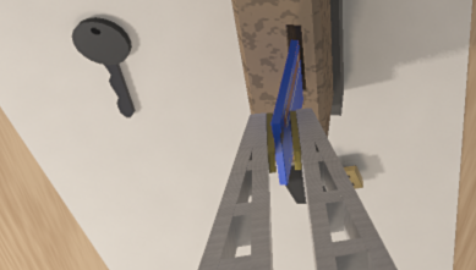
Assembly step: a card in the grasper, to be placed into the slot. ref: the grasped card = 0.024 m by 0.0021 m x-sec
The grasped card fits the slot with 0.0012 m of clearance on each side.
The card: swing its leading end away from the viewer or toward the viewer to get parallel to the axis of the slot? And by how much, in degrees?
0 degrees

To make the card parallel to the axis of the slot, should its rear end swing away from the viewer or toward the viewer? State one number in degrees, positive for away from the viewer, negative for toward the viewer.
0
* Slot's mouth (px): (296, 59)
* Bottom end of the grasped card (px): (297, 70)
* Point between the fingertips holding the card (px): (281, 120)
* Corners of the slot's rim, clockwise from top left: (286, 25), (301, 25), (306, 90), (292, 90)
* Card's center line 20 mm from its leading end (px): (287, 120)
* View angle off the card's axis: 43 degrees
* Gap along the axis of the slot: 4 mm
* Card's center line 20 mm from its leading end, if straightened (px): (287, 120)
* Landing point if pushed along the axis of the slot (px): (299, 61)
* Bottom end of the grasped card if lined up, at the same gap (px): (294, 68)
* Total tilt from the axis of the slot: 0 degrees
